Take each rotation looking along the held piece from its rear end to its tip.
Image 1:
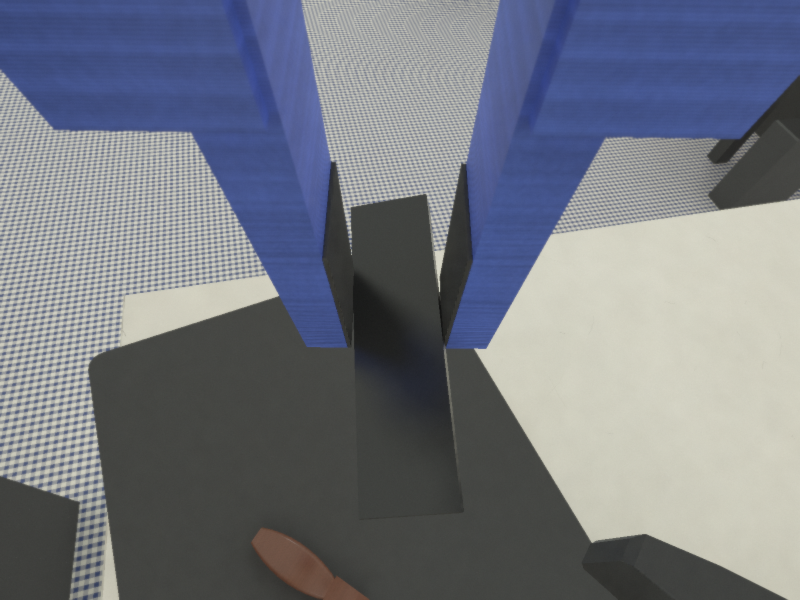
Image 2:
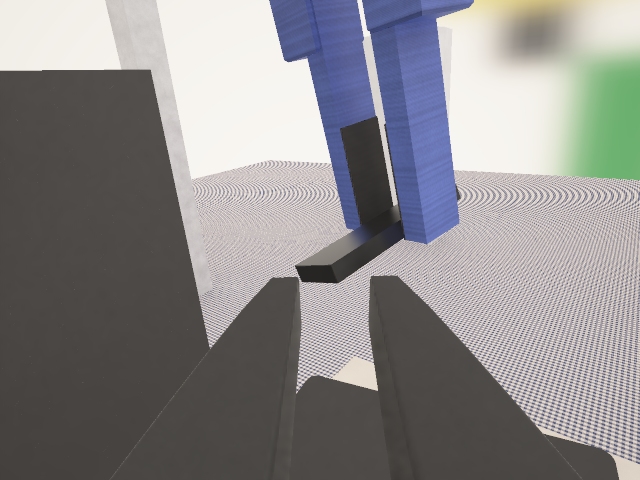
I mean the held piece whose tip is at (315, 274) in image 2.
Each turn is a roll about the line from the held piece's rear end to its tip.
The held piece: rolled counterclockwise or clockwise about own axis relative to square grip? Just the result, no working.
clockwise
